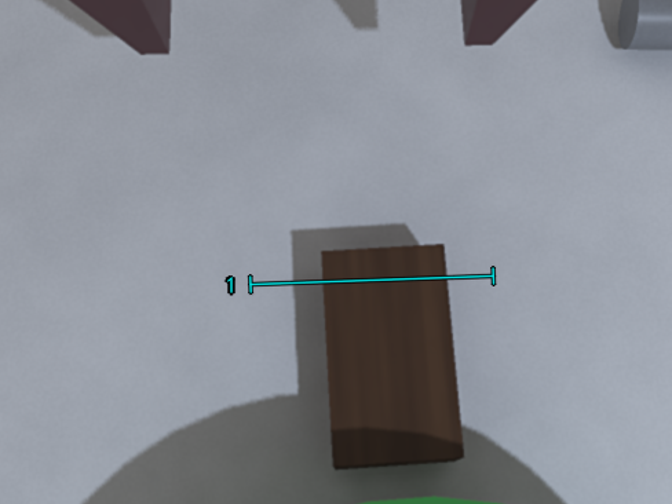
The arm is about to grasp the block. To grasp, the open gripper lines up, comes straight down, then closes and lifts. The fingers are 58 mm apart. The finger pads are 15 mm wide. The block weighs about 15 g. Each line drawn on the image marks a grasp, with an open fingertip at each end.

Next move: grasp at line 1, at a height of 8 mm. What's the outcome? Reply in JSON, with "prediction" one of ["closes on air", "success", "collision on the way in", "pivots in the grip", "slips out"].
{"prediction": "success"}
